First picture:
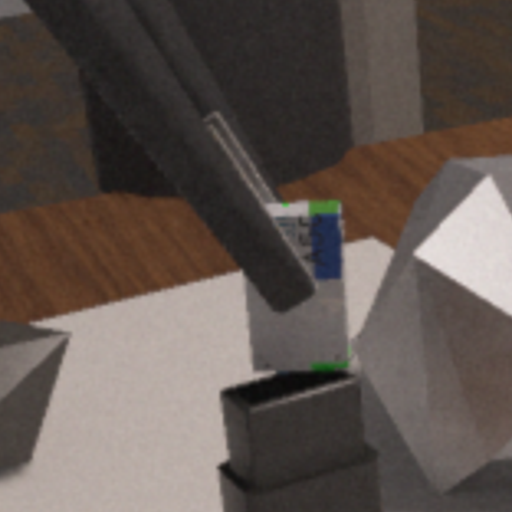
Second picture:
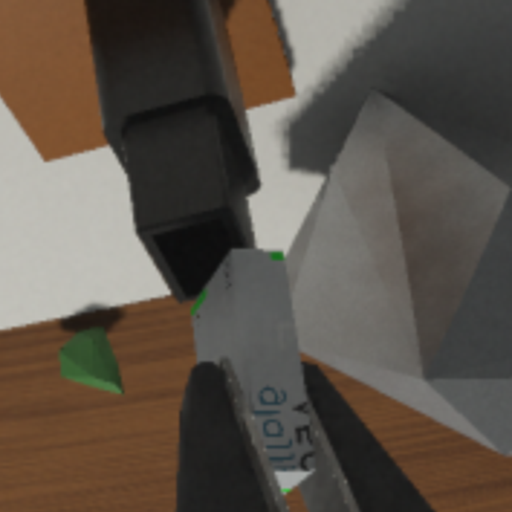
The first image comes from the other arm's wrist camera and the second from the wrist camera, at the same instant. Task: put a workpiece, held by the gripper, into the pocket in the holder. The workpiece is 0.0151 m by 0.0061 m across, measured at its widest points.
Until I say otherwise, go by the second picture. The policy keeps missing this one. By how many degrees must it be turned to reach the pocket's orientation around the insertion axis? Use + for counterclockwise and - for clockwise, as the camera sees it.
30°
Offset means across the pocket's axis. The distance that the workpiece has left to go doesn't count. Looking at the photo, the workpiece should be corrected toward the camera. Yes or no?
Yes
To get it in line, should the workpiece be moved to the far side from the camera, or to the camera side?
To the camera side, 3.4 mm.
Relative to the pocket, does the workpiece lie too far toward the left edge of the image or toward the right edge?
It lies too far toward the right edge.
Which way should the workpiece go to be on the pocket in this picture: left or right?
left
